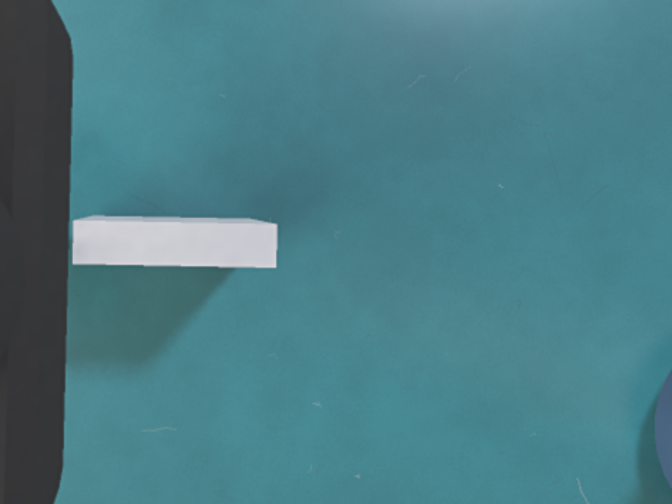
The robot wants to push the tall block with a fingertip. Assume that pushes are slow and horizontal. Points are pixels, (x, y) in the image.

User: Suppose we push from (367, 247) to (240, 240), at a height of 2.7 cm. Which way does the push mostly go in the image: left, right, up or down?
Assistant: left

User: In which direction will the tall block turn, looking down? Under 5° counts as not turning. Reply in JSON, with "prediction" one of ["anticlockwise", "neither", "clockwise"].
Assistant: {"prediction": "neither"}
